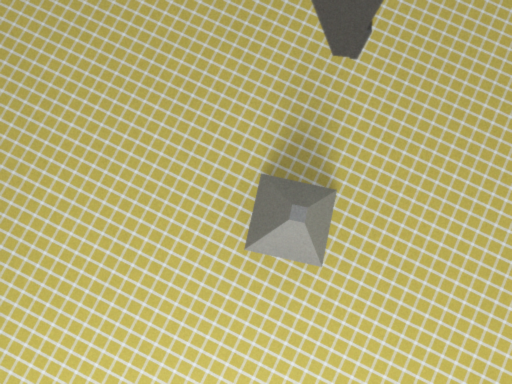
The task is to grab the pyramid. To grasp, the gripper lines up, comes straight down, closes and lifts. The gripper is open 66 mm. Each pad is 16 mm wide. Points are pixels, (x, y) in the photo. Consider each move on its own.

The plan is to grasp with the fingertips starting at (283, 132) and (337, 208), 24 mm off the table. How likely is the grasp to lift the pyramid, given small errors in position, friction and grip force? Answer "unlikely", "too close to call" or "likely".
unlikely

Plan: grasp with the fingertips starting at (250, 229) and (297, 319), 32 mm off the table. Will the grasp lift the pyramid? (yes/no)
no
